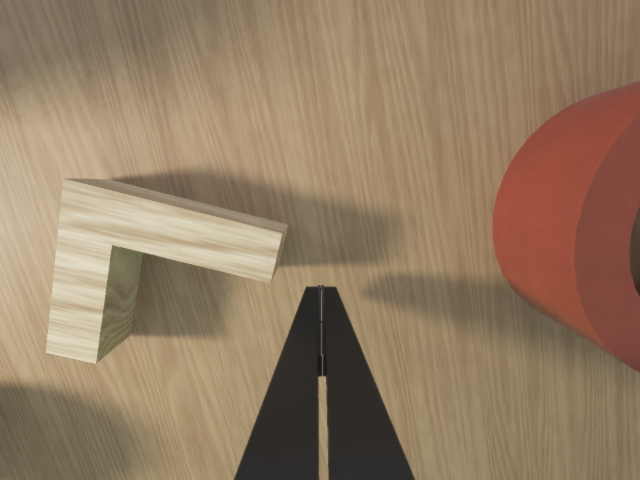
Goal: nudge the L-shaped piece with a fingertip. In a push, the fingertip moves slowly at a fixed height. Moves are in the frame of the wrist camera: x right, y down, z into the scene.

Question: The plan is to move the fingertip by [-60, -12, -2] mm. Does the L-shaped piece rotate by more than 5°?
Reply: No
